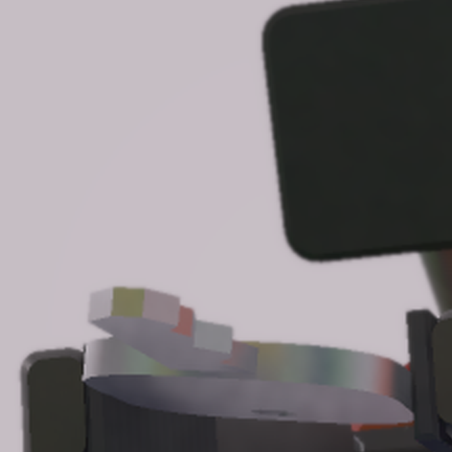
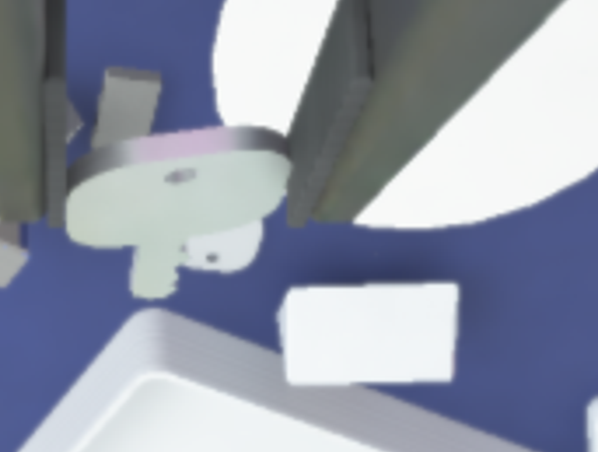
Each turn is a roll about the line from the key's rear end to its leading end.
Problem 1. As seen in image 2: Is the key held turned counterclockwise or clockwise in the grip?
Counterclockwise
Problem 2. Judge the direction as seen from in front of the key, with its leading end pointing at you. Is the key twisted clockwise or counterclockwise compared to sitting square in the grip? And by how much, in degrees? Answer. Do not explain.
Clockwise, 8°
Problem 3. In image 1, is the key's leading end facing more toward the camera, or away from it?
Toward
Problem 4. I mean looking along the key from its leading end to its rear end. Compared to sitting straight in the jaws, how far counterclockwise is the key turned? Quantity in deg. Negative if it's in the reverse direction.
-8
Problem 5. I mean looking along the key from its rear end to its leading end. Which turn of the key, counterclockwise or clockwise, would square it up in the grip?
Clockwise
